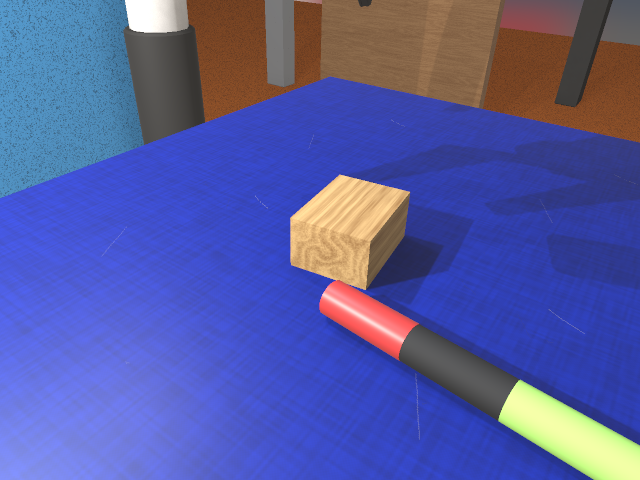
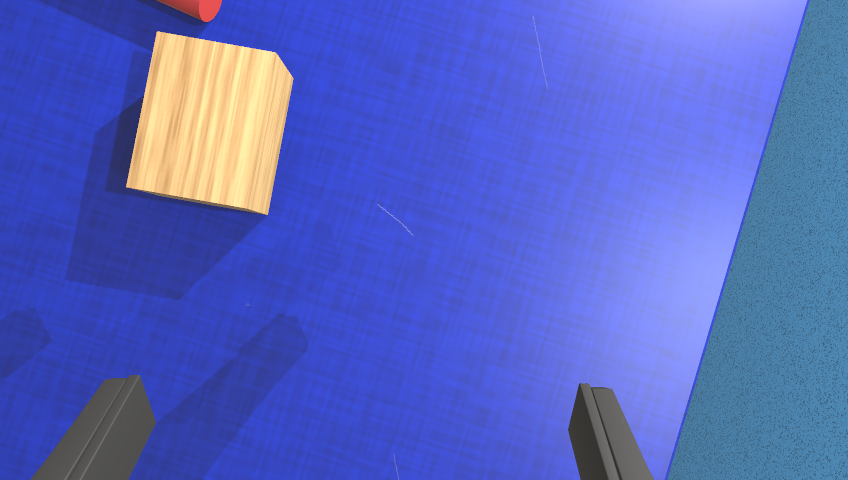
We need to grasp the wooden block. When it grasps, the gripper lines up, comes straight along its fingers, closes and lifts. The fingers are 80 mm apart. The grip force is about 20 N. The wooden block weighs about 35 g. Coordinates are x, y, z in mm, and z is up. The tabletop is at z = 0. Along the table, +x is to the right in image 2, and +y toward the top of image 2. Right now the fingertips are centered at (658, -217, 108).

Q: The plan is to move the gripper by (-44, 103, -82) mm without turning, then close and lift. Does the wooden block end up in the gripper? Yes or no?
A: No

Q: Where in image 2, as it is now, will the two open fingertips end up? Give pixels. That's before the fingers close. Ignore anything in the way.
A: (136, 32) and (374, 38)

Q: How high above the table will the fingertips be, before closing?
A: 26 mm

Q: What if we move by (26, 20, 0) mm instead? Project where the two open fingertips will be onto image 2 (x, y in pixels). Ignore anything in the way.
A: (290, 290) and (709, 299)

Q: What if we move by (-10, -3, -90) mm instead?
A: (241, 344) and (473, 349)

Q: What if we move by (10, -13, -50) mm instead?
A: (272, 402) and (562, 408)
